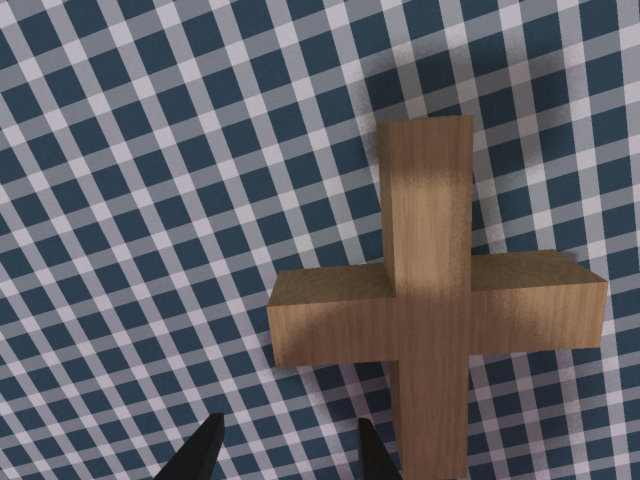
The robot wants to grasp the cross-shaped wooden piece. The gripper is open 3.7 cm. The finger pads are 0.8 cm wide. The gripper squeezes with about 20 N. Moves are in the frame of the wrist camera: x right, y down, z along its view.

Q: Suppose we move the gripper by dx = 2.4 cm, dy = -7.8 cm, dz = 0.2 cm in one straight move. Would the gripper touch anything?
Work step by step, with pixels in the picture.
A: Path of the gripper's tip: [290, 425] to [375, 145]
Height above the table: 5.0 cm to 2.4 cm
After 6.4 cm, a finger hits the cross-shaped wooden piece at [429, 218].
Answer: Yes.
